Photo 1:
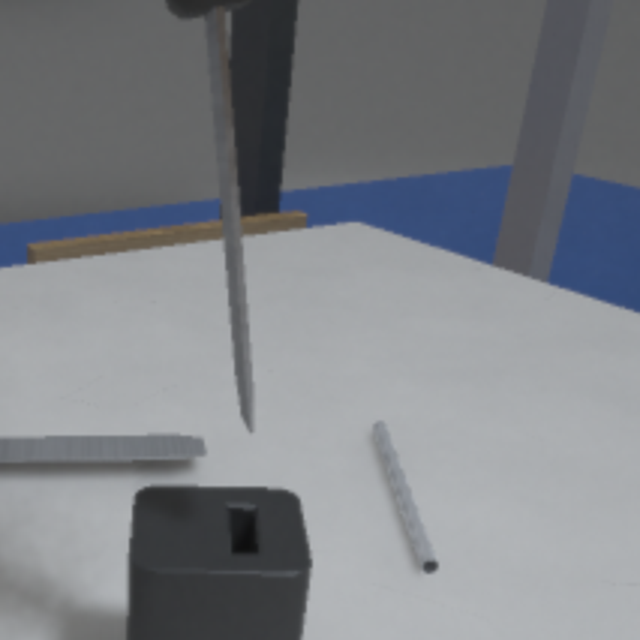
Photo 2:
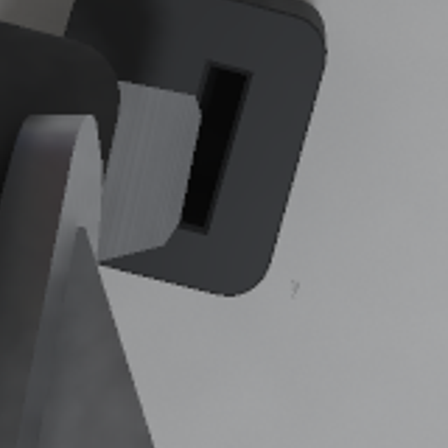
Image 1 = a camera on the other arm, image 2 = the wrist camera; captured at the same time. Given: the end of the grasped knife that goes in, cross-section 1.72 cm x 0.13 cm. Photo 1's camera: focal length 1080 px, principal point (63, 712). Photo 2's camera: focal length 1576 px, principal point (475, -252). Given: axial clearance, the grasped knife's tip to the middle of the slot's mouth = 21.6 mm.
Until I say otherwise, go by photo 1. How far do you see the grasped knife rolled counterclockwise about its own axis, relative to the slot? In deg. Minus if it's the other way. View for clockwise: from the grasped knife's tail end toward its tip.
5
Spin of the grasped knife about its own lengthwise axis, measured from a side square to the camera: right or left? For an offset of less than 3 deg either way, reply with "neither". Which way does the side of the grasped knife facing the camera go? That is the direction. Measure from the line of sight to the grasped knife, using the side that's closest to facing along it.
Right
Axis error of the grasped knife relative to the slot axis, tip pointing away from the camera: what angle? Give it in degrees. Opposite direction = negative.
-6
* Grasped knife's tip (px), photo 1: (247, 424)
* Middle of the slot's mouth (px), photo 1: (243, 527)
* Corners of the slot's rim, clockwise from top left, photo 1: (229, 505), (254, 505), (259, 552), (232, 552)
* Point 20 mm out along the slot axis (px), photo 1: (252, 433)
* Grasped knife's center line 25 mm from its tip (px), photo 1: (236, 287)
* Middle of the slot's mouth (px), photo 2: (206, 147)
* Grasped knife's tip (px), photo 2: (187, 168)
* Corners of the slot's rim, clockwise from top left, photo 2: (210, 65), (247, 75), (203, 229), (166, 219)
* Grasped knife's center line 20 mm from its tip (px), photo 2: (152, 169)
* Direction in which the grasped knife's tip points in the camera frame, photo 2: [0.02, 0.25, 0.97]
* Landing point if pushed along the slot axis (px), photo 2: (200, 143)
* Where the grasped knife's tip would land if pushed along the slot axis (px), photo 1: (238, 527)
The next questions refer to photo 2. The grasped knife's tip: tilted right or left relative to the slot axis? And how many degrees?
7 deg right
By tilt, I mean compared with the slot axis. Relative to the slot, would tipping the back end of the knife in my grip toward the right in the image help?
Yes
